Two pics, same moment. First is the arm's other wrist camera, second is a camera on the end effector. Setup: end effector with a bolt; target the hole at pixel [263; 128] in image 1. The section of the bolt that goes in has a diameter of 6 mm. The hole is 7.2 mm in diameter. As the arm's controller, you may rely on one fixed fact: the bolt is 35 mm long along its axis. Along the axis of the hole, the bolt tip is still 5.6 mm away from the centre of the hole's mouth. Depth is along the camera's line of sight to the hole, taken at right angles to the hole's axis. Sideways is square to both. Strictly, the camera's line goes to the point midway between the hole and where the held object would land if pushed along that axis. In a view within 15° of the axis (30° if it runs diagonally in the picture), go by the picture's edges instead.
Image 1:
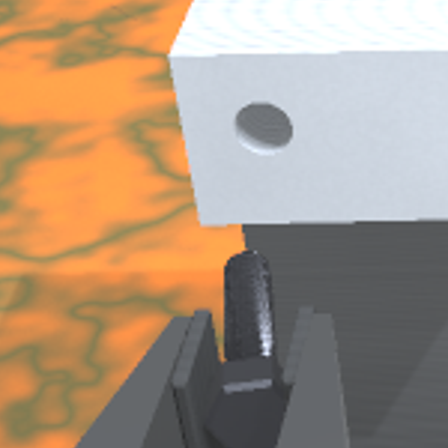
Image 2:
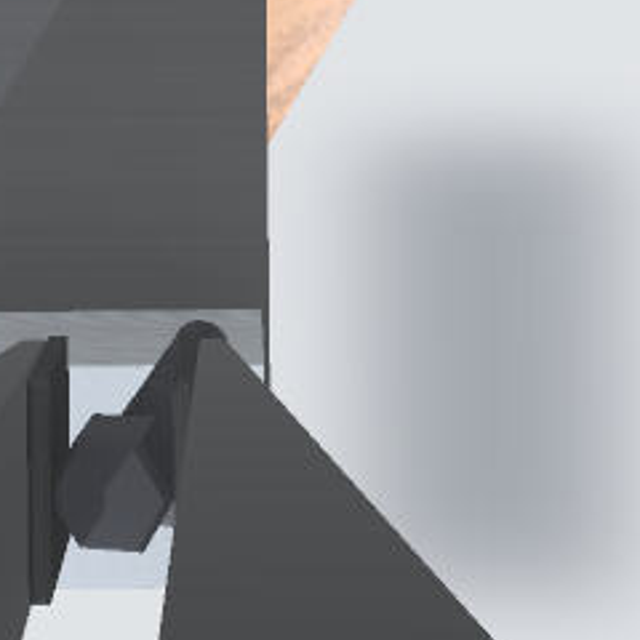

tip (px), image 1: (247, 270)
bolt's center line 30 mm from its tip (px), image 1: (252, 395)
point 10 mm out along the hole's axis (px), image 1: (250, 168)
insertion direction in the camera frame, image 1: [-0.01, -0.58, 0.82]
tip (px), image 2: (202, 346)
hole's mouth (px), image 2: (172, 493)
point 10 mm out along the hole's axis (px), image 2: (167, 530)
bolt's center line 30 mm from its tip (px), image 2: (125, 469)
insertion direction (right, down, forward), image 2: [0.00, 0.00, 1.00]
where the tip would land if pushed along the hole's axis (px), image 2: (203, 333)
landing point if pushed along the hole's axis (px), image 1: (254, 247)
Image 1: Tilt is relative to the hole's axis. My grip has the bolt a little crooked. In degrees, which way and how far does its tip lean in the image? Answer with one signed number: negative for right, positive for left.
8°
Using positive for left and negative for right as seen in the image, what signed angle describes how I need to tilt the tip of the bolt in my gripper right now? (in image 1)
-8°
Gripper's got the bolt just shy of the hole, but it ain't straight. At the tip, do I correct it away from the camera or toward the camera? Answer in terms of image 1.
Toward
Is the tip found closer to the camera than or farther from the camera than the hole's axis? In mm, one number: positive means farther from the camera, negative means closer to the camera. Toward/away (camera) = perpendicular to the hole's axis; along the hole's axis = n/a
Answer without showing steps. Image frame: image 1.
17.3
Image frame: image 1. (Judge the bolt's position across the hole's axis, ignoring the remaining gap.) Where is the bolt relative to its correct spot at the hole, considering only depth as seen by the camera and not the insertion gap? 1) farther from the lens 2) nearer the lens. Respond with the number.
1
